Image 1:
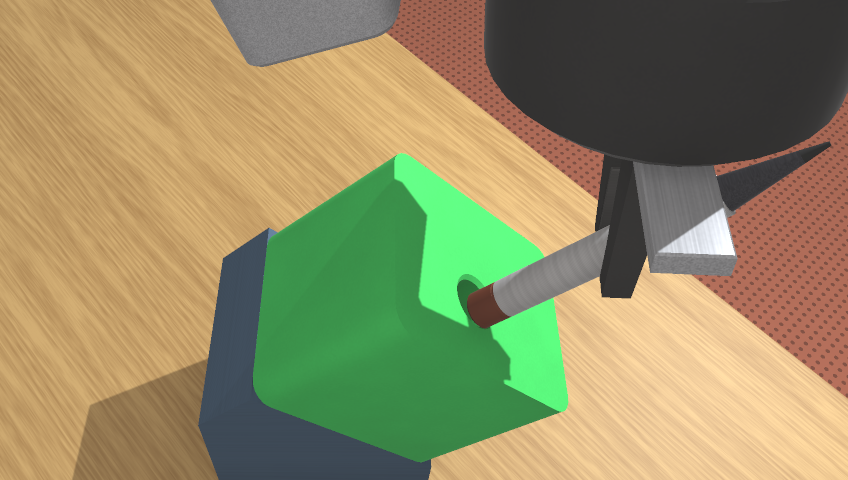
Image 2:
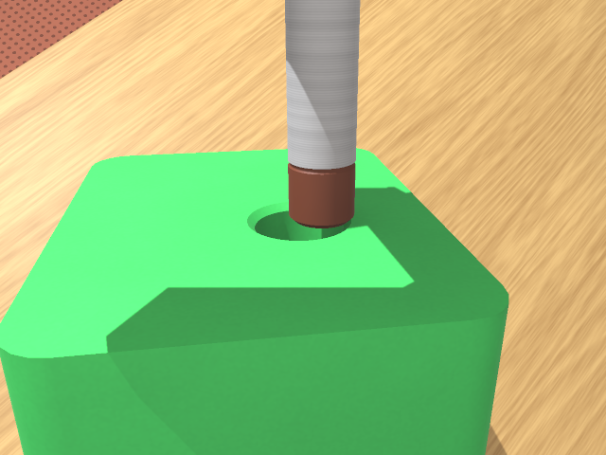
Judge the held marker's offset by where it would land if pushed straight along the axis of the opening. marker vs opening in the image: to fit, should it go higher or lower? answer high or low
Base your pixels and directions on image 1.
high
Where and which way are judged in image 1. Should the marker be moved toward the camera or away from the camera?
away from the camera
